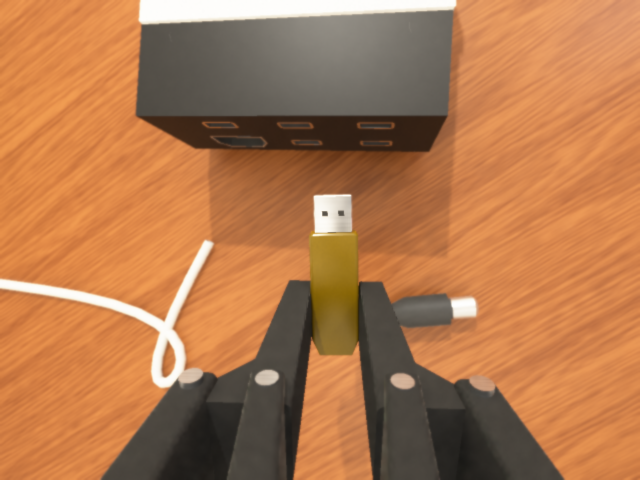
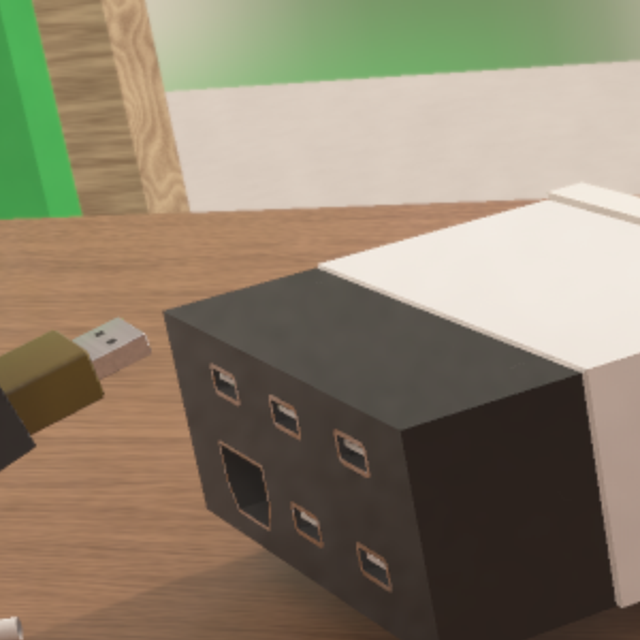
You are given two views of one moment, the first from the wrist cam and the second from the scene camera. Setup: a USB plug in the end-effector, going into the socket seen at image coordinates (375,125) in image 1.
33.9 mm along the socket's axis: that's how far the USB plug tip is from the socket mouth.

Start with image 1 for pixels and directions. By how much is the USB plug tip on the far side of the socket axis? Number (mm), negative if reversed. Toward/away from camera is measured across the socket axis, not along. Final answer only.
-31
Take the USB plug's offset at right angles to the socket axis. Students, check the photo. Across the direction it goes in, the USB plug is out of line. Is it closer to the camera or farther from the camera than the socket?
Closer
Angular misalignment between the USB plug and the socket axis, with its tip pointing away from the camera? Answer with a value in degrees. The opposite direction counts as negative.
-10
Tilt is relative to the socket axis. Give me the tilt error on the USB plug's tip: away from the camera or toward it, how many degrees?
Toward the camera, 10°
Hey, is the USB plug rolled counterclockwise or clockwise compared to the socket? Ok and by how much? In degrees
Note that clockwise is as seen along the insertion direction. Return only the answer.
Clockwise, 7°
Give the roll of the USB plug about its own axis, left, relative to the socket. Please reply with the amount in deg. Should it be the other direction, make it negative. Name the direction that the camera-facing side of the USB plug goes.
-7
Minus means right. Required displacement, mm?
-14 mm
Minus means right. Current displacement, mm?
14 mm
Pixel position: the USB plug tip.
(332,195)
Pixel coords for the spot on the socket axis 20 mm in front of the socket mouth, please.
(373,174)
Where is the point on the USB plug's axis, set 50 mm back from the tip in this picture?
(335,341)
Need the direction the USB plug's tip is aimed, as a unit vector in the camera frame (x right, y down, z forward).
[-0.03, -0.99, -0.15]
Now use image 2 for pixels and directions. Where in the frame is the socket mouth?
(351,453)
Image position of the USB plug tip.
(135,334)
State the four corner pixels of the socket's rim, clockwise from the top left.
(336,434), (363,448), (367,473), (341,458)
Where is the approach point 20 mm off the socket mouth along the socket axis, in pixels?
(259,483)
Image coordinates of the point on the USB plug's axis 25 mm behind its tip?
(19,393)
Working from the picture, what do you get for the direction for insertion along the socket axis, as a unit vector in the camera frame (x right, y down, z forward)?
[0.86, -0.32, 0.40]
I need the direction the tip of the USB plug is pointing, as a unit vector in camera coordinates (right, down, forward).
[0.79, -0.48, 0.37]
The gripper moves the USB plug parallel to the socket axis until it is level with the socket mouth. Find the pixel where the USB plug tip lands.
(297,288)
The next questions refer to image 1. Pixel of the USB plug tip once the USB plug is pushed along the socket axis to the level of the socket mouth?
(338,91)
